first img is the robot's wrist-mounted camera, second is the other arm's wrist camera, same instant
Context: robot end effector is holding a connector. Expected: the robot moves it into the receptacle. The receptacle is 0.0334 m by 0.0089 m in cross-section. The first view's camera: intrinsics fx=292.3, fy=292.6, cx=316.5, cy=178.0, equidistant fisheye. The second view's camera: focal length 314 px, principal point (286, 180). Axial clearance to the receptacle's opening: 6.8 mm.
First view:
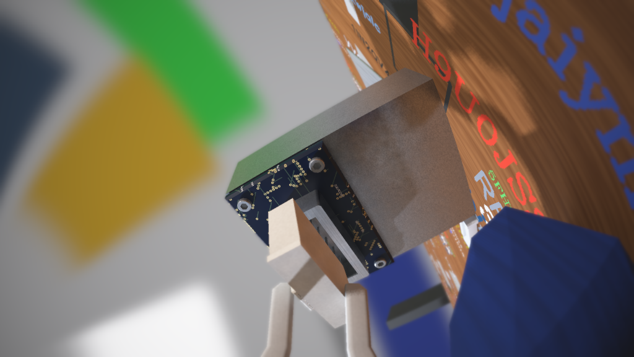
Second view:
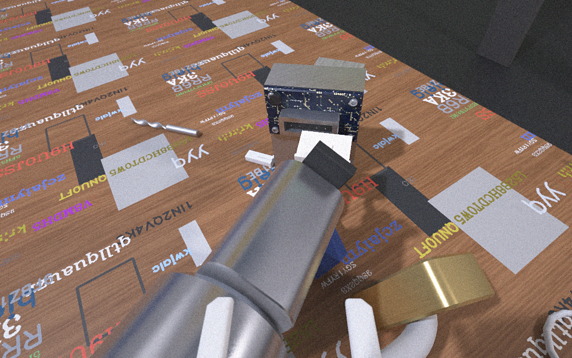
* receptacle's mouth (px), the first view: (328, 253)
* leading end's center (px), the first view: (308, 241)
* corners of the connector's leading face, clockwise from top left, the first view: (268, 211), (292, 197), (342, 265), (321, 276)
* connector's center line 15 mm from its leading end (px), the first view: (315, 273)
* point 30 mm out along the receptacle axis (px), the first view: (337, 322)
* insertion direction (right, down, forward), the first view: [-0.07, -0.48, 0.88]
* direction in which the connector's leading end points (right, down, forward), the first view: [-0.16, -0.43, 0.89]
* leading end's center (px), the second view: (326, 137)
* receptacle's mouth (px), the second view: (307, 128)
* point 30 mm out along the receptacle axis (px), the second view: (299, 159)
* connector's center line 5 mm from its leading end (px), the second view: (325, 142)
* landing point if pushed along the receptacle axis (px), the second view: (328, 130)
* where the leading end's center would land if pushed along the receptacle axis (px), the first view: (307, 228)

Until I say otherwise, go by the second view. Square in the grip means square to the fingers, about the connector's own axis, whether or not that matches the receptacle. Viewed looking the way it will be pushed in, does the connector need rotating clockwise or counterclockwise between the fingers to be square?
clockwise

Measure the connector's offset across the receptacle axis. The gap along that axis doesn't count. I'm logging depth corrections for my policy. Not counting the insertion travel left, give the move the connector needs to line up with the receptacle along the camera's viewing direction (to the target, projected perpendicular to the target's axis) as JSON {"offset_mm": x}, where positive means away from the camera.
{"offset_mm": 2}

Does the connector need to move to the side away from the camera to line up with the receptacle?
Yes

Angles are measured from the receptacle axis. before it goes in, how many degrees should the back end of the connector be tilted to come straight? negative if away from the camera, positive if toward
+6°

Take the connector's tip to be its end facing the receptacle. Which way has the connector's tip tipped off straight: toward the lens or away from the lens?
Toward the lens, by 6°.

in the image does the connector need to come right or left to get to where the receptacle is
left
